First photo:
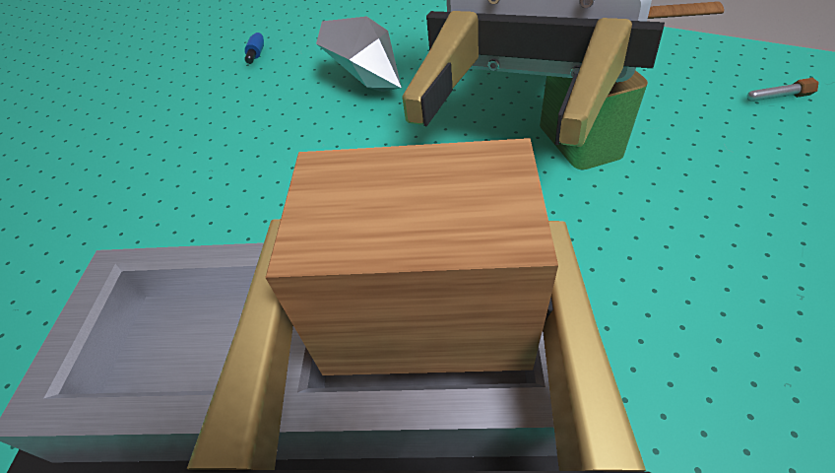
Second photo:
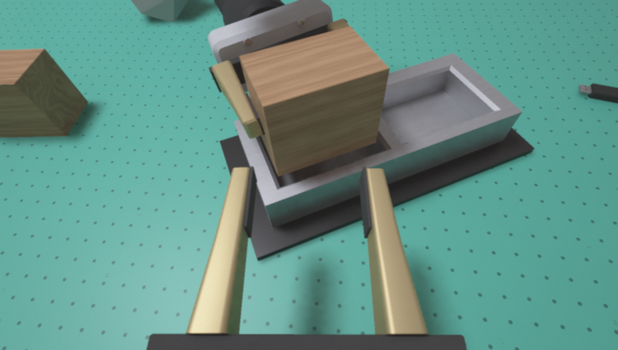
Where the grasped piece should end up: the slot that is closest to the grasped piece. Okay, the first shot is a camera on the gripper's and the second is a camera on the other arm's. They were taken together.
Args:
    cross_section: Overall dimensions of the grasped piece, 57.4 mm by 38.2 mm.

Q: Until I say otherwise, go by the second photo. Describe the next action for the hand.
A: Move the grasped piece 2.3 mm right. Then slide it straight in.
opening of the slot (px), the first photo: [420, 312]
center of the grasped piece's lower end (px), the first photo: [426, 312]
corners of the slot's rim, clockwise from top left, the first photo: [327, 259], [516, 251], [536, 380], [305, 385]
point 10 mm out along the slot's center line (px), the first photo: [417, 294]
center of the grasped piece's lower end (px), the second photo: [315, 135]
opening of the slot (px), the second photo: [319, 138]
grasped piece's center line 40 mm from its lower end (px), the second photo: [312, 76]
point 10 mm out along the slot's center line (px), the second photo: [318, 125]
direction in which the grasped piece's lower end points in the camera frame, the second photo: [0.05, 0.57, 0.82]
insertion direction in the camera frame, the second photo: [0.05, 0.57, 0.82]
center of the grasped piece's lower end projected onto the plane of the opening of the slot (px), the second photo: [315, 137]
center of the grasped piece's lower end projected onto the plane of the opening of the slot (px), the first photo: [426, 315]

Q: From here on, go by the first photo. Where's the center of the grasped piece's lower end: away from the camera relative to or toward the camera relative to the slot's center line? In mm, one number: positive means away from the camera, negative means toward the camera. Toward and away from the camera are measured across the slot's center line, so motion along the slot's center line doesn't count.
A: -1.3
